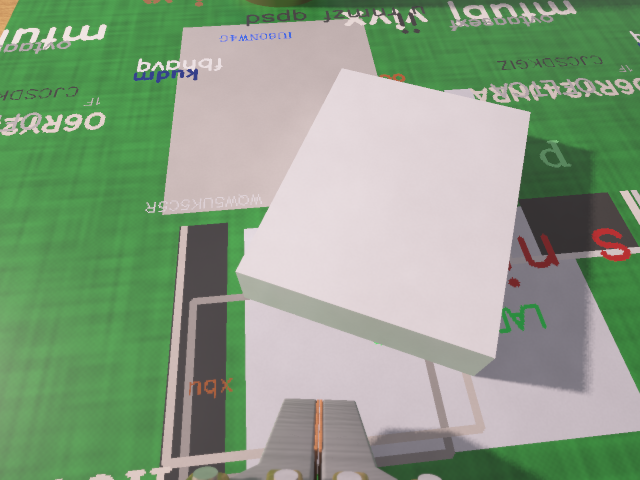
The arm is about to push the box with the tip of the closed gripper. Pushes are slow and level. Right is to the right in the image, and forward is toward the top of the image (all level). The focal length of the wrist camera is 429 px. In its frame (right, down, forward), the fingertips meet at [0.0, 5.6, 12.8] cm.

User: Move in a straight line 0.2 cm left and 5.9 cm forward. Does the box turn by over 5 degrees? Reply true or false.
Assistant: true
